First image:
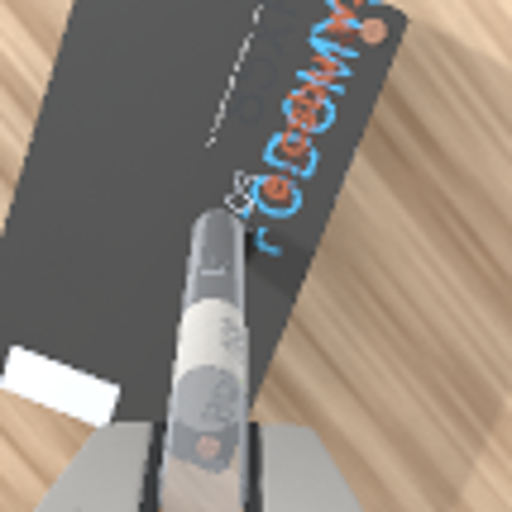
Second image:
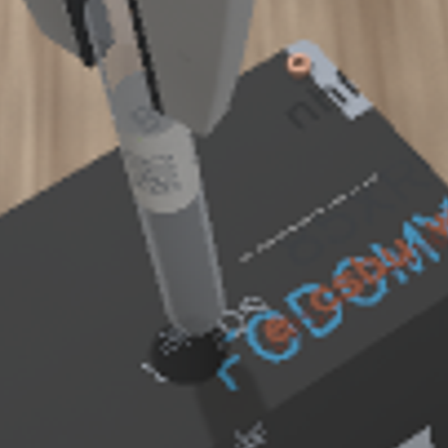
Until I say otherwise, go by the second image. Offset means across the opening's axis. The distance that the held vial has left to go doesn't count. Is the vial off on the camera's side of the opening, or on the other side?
the other side

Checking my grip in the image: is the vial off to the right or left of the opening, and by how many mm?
Right, 3 mm

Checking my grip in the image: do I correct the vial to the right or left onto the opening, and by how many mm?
Left, 3 mm

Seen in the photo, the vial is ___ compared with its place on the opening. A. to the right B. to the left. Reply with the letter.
A

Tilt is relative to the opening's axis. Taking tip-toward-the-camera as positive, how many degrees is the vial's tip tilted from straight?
-11 degrees
